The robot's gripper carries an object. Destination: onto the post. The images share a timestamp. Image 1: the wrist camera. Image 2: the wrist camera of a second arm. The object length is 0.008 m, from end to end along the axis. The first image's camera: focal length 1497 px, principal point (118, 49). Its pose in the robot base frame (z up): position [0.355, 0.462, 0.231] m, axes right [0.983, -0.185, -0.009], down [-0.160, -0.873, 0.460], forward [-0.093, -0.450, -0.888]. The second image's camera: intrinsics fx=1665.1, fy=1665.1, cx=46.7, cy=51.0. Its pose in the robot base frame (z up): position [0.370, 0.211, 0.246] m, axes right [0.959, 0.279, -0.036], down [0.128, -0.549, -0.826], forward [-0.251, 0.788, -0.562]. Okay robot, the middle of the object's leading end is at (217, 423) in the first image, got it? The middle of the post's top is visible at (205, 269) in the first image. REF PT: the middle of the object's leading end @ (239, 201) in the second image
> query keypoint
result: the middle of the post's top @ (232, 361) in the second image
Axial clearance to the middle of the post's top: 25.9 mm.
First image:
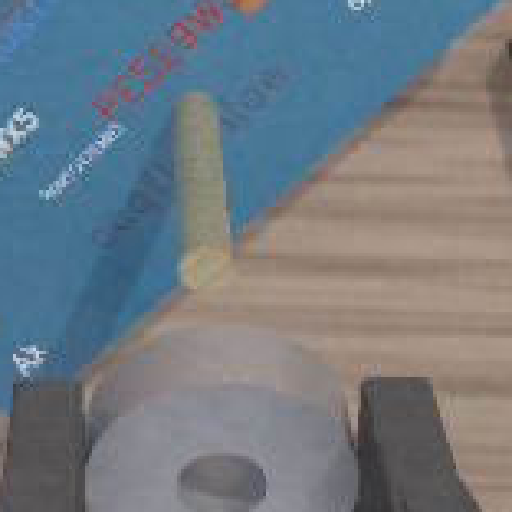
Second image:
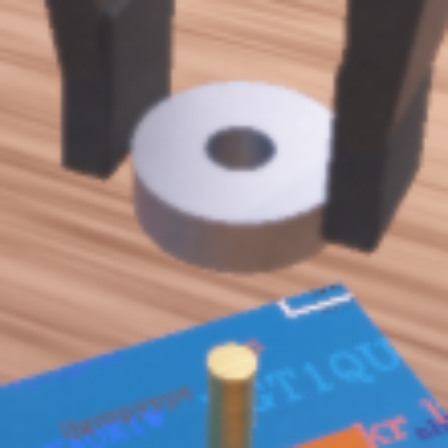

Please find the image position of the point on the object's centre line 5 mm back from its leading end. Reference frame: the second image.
(240, 169)
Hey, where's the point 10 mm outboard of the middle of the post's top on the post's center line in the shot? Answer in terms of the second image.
(234, 303)
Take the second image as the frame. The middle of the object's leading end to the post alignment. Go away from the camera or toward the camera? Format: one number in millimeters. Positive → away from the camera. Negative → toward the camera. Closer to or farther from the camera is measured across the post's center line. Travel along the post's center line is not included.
-0.5
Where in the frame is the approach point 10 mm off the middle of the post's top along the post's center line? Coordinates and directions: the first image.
(209, 325)
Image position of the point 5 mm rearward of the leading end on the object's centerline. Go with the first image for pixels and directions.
(219, 461)
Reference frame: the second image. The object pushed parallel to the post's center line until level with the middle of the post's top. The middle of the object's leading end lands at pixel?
(233, 358)
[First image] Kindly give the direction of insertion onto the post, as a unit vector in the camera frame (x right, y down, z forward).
[0.01, -0.46, 0.89]
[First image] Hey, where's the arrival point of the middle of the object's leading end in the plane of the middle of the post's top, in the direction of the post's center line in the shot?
(205, 265)
